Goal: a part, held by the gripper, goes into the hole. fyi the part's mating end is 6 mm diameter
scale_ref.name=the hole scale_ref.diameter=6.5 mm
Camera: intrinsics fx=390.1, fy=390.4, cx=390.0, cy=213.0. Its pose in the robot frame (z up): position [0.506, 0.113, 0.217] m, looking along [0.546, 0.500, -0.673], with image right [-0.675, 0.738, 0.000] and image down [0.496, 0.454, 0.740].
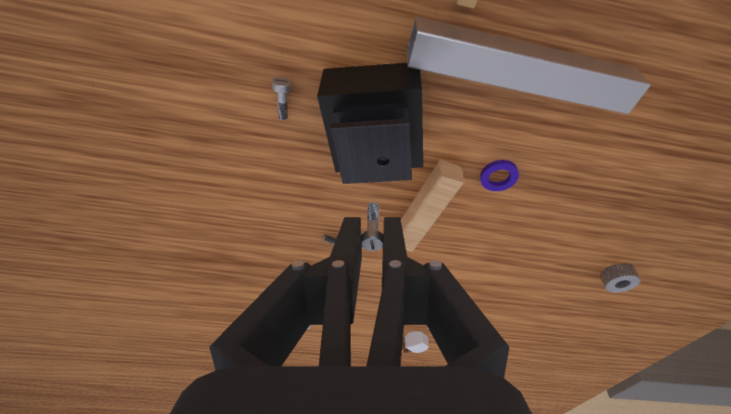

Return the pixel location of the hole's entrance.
(383, 162)
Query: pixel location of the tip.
(373, 205)
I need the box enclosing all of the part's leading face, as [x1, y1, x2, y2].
[367, 202, 378, 209]
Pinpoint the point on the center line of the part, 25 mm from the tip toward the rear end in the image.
(372, 243)
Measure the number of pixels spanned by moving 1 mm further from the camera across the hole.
1.4
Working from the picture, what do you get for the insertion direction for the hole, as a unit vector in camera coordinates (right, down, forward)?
[0.00, -0.74, 0.67]
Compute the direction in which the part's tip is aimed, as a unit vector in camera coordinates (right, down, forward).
[-0.01, -0.75, 0.67]
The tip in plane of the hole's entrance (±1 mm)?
no
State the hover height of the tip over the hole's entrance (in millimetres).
26.0 mm
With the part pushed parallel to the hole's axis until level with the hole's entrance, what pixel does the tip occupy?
(374, 172)
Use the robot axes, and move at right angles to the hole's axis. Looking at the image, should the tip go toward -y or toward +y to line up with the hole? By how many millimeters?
-y, 1.9 mm
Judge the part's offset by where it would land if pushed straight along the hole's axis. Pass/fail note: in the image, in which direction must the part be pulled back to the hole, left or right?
Right
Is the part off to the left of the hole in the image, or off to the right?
It's off to the left.
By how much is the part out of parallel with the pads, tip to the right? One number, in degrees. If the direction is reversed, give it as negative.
-1
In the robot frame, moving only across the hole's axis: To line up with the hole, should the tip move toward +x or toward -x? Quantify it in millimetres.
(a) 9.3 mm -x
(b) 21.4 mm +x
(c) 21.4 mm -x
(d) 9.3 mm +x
a
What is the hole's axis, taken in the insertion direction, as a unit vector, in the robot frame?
[0.00, 0.00, -1.00]
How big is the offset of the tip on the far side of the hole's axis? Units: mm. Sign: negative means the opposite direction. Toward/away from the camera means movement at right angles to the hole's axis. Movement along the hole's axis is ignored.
+8.4
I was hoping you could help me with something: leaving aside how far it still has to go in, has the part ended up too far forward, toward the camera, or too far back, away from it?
back
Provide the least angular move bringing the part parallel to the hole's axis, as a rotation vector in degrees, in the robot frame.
[1, 0, 0]
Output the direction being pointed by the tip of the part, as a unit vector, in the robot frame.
[0.00, -0.01, -1.00]
